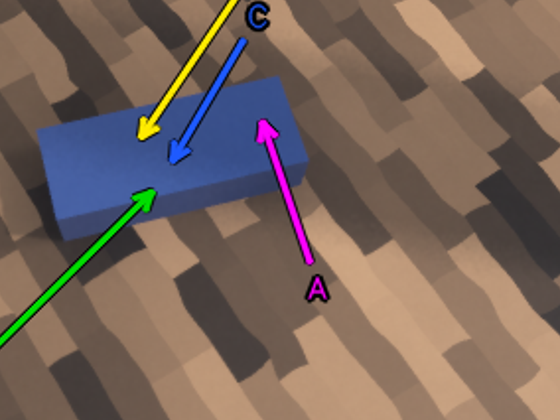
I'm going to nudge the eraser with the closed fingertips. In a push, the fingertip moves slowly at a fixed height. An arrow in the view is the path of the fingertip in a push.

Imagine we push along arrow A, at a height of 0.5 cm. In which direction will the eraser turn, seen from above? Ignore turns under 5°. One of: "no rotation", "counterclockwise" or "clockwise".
counterclockwise
